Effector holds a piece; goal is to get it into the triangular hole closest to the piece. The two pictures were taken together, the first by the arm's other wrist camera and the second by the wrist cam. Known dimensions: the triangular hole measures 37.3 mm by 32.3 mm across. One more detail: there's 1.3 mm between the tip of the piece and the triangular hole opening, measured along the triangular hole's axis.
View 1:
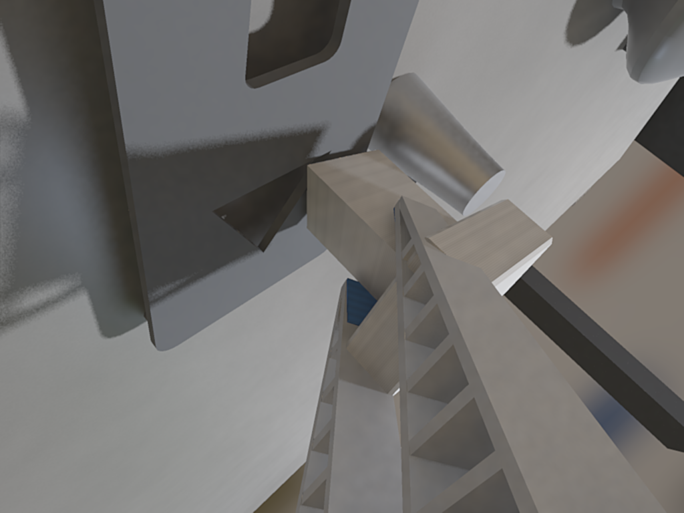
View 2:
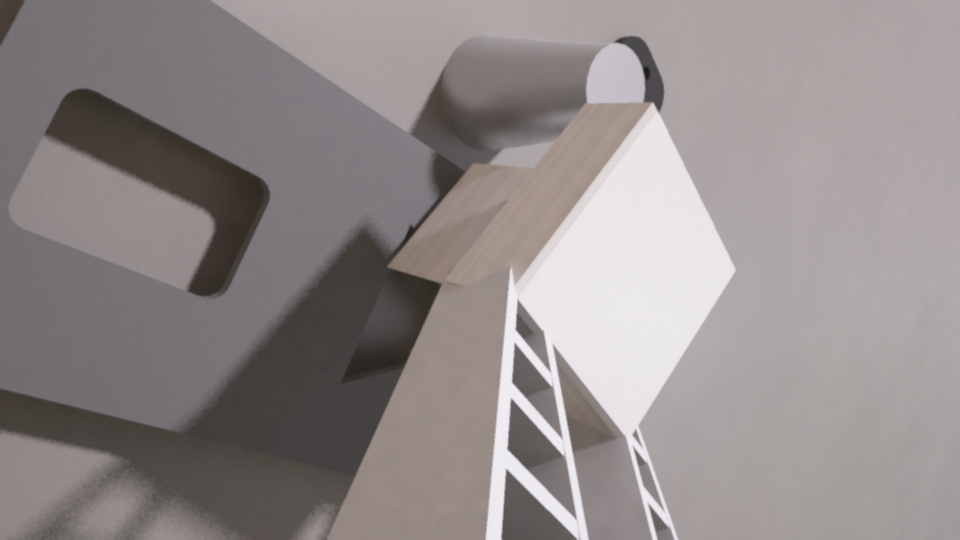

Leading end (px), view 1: (329,179)
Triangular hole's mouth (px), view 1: (271,206)
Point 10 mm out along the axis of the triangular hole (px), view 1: (295,232)
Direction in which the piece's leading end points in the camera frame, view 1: [-0.66, -0.68, 0.30]
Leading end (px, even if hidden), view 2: (450,240)
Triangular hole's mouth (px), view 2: (413,319)
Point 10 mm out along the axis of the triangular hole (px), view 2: (439,329)
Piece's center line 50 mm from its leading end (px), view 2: (624,278)
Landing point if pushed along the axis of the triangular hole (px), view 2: (447,239)
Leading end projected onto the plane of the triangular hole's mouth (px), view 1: (326,176)
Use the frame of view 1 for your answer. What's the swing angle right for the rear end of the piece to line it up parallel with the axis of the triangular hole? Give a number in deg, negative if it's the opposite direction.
0
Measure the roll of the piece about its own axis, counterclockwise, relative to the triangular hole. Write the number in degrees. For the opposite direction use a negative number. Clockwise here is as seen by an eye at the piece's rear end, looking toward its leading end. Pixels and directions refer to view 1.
-18
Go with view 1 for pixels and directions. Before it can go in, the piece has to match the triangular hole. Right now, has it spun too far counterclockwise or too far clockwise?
clockwise
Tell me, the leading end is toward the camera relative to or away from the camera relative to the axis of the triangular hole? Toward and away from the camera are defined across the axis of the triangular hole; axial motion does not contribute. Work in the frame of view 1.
Away
